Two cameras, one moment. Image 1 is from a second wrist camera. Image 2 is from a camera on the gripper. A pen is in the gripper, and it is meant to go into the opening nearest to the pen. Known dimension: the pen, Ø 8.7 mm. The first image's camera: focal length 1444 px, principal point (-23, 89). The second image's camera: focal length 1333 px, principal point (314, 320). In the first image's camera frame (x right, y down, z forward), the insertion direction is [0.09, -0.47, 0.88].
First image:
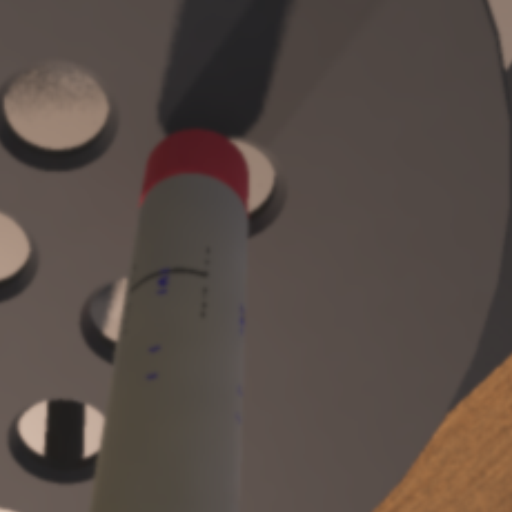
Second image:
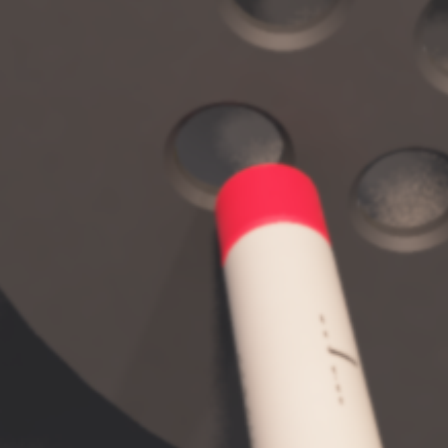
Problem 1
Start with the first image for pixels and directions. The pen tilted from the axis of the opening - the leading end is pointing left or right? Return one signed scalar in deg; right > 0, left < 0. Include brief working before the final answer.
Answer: Leading end at (197, 169)
30 mm back along its center line: (176, 382)
If it were straight, that would be at (216, 402)
The difference has a component of 37.1 px left
At about 15.09 px/mm, that's 37.1 / 15.09 = 2.5 mm
Its tail end leans asin(2.5 / 30) = 5° that way, so its leading end points right
=> 5

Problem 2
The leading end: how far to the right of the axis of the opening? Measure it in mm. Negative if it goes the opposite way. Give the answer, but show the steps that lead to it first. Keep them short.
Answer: Leading end at (197, 169), opening at (223, 190)
Gap along the axis ≈ 2.0 mm
Pushed straight in, it lands at (196, 157)
Its miss has a component of 23.8 px left
Scale that way ≈ 11.65 px/mm
Offset = 23.8 / 11.65 = 2.0 mm
=> -2.0

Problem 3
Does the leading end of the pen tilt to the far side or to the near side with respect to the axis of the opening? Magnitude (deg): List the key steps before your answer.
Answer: Leading end at (197, 169)
30 mm back along its center line: (176, 382)
If it were straight, that would be at (216, 402)
The difference has a component of 21.3 px to the near side
At about 11.75 px/mm, that's 21.3 / 11.75 = 1.8 mm
Its tail end leans asin(1.8 / 30) = 3° that way, so its leading end points to the far side
=> far side, 3 deg

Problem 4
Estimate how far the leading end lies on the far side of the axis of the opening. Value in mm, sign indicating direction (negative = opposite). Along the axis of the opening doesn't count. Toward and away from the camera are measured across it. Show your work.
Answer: The first image: leading end at (197, 169), opening at (223, 190)
The second image: leading end at (265, 200), opening at (229, 158)
Let g be the gap along the axis, d the offset away from the first image's camera, and s the offset to the right in the first image
s ≈ -2.0 mm
In the first image it looks -2.0 mm out along the axis: 0.53 g + 0.85 d + 0.01 s = -2.0
In the second image it looks 3.5 mm out along the axis: 0.55 g - 0.8 d + 0.24 s = 3.5
Solving: g = 2.0 mm, d = -3.6 mm
=> -3.6
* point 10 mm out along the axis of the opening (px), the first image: (230, 256)
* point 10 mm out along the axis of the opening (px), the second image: (230, 229)
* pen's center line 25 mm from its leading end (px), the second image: (309, 414)
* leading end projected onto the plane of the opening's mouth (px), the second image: (264, 186)

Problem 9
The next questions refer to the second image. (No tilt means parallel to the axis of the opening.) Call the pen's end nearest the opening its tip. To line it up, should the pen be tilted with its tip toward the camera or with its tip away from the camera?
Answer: Tilt it 2° with its tip away from the camera.

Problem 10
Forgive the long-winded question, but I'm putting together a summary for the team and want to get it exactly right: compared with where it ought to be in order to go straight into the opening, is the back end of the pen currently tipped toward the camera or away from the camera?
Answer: Away
